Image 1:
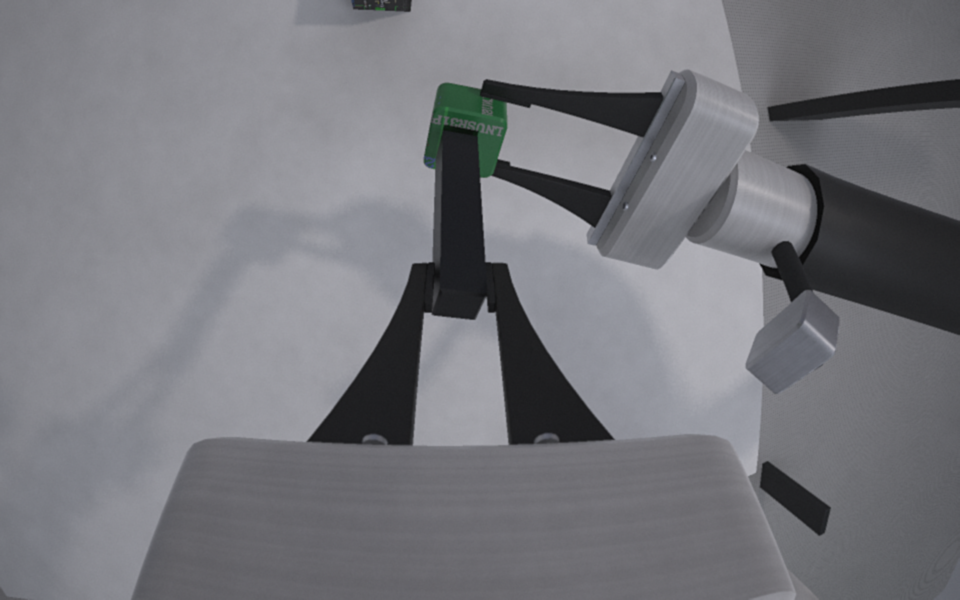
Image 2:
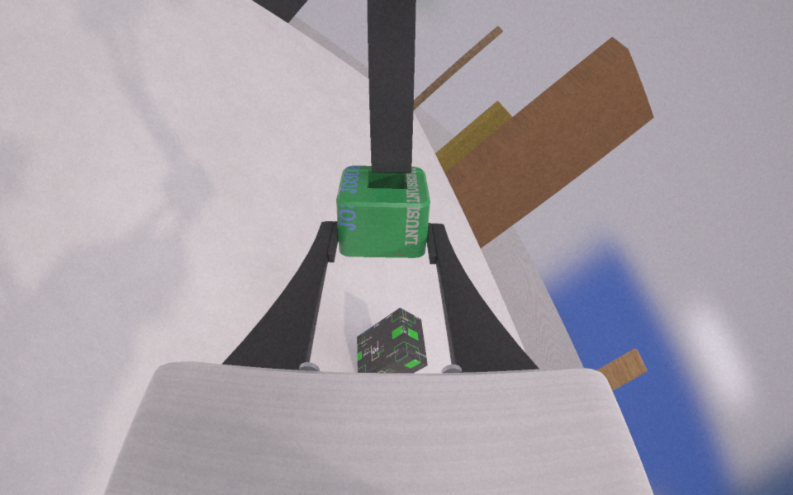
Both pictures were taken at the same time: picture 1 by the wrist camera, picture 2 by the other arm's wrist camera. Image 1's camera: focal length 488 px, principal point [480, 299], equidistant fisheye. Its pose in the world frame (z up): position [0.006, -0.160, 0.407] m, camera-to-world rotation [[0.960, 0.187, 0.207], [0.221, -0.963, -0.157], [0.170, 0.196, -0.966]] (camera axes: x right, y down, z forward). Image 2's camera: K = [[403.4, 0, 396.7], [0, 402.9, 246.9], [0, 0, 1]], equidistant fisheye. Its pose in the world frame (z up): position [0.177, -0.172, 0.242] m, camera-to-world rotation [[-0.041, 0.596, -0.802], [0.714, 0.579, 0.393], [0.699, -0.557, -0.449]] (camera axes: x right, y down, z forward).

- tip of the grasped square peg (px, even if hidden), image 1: [456, 146]
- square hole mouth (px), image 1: [458, 141]
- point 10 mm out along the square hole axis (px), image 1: [456, 153]
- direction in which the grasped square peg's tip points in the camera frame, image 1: [-0.04, -0.82, 0.57]
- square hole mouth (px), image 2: [387, 179]
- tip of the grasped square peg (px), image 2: [392, 164]
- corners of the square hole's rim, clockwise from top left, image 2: [368, 170], [406, 171], [407, 189], [366, 188]
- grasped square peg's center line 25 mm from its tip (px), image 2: [392, 107]
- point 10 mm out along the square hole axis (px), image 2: [387, 157]
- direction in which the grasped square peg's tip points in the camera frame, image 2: [-0.01, 0.76, 0.66]
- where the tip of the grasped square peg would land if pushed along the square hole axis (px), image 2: [391, 178]
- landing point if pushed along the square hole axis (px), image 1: [457, 138]
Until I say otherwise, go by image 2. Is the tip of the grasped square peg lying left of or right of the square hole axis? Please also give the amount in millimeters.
1.8 mm right
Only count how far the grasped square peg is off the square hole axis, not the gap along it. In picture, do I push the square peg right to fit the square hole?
No
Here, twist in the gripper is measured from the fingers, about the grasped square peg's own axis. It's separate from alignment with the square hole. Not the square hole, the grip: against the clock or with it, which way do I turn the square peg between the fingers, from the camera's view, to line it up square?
against
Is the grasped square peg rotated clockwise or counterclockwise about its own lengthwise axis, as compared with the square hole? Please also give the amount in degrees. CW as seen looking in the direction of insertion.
2° clockwise
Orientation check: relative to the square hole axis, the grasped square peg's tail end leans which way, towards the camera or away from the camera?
towards
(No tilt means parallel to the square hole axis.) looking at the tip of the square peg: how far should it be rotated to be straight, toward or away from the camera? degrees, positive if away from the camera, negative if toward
-4°
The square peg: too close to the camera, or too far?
Too far
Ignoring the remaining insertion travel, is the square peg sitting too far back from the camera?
Yes.
